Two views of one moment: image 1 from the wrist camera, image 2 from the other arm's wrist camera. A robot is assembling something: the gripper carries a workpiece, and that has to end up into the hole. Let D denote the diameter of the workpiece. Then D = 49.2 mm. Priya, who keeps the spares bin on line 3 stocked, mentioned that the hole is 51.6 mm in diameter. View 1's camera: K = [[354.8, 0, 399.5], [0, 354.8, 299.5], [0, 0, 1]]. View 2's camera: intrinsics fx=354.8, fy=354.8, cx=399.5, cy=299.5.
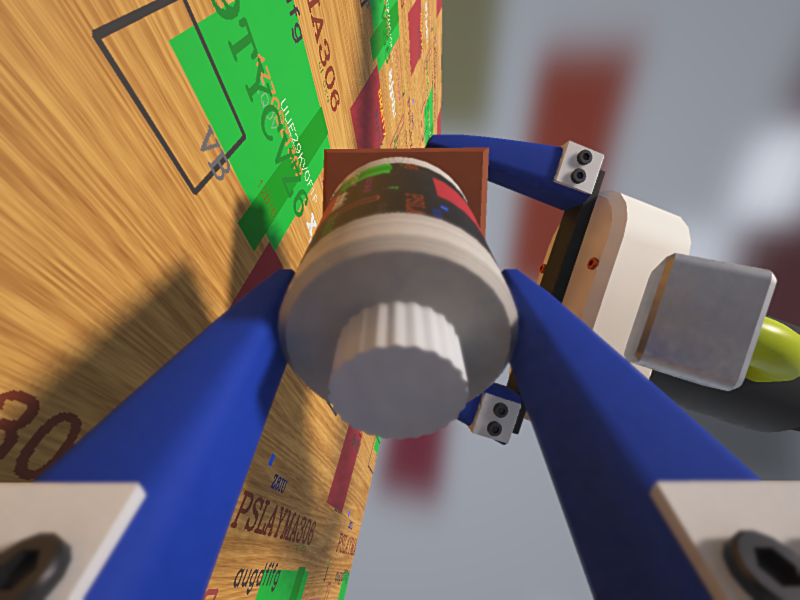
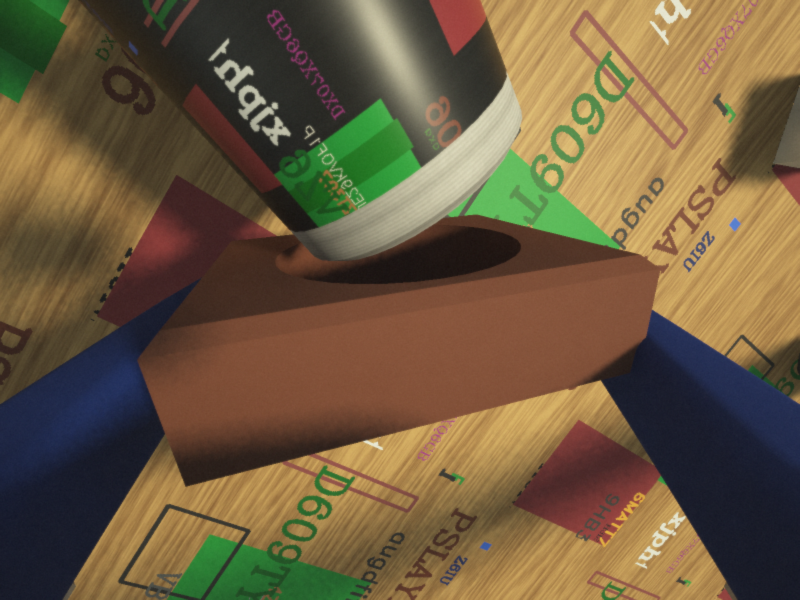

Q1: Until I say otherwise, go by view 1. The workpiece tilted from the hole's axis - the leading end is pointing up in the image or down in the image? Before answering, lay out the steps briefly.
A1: Leading end at [398, 230]
50 mm back along its center line: [398, 320]
If it were straight, that would be at [371, 190]
The difference has a component of 125.8 px down in the image
At about 4.66 px/mm, that's 125.8 / 4.66 = 27.0 mm
Its back end leans asin(27.0 / 50) = 33° that way, so its leading end points up in the image
Answer: Up
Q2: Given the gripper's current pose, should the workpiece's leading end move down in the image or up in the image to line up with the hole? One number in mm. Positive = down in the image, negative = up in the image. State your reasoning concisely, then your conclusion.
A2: Leading end at [398, 230], hole at [401, 244]
Gap along the axis ≈ 12.5 mm
Pushed straight in, it lands at [402, 236]
Its miss has a component of 8.6 px up in the image
Scale that way ≈ 2.65 px/mm
Offset = 8.6 / 2.65 = 3.2 mm
Answer: 3.2
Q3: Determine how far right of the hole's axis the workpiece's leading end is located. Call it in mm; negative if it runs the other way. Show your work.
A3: Leading end at [398, 230], hole at [401, 244]
Gap along the axis ≈ 12.5 mm
Pushed straight in, it lands at [402, 236]
Its miss has a component of 0.1 px right
Scale that way ≈ 2.63 px/mm
Offset = 0.1 / 2.63 = 0.0 mm
Answer: 0.0
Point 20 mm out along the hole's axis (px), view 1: [395, 237]
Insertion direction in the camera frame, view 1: [0.11, -0.03, 0.99]
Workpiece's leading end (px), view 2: [408, 184]
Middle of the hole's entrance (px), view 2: [397, 245]
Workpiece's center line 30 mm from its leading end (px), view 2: [313, 33]
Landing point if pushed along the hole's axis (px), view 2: [411, 243]
